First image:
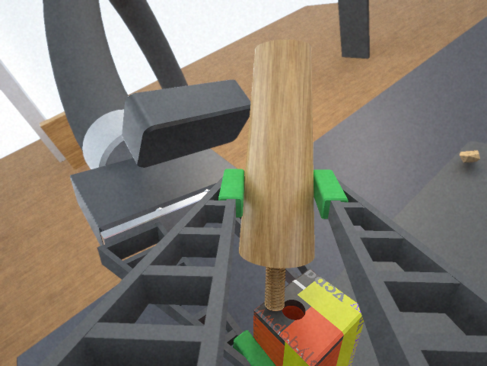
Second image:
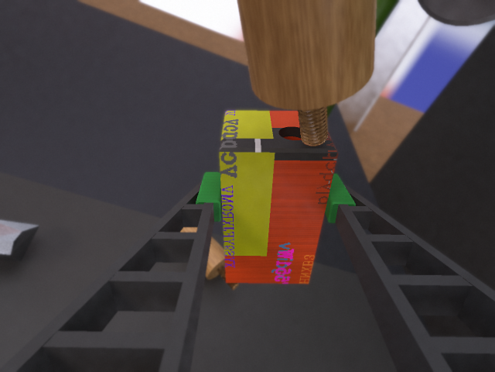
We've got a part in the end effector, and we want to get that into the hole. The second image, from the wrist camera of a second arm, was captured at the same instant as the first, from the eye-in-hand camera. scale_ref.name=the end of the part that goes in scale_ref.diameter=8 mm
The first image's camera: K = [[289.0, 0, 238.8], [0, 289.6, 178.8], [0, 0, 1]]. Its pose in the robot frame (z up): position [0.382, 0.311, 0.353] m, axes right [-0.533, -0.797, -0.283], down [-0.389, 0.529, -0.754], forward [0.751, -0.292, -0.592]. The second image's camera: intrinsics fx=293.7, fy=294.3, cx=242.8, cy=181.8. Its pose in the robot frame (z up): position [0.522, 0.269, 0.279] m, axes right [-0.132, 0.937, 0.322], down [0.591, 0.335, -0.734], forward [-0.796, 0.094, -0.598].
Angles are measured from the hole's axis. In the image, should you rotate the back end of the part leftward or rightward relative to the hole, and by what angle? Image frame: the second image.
Rightward, 10°

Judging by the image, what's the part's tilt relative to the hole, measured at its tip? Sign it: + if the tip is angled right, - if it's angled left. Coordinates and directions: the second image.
10°

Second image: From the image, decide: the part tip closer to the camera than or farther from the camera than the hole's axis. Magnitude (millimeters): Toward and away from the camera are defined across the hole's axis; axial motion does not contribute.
4 mm closer

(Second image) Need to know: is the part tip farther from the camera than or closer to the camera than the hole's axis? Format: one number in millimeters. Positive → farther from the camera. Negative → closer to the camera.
-4

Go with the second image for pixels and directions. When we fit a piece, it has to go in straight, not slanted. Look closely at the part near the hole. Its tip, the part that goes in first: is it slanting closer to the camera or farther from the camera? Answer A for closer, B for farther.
B

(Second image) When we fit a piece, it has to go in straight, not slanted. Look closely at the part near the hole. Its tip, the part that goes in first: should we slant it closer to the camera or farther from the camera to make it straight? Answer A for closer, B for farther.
A

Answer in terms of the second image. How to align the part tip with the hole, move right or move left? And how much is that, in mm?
6 mm left
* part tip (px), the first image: (274,305)
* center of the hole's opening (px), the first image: (293,309)
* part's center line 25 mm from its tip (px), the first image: (276,245)
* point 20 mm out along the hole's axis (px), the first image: (297,272)
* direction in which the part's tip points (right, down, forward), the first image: [-0.01, 0.99, 0.13]
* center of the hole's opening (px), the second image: (293,133)
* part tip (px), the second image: (314,137)
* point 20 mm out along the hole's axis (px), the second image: (301,68)
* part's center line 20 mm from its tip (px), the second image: (310,79)
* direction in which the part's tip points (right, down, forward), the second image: [0.24, 0.61, 0.76]
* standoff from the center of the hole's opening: 1 mm
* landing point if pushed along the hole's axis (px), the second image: (313,141)
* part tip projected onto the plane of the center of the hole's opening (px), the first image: (274,308)
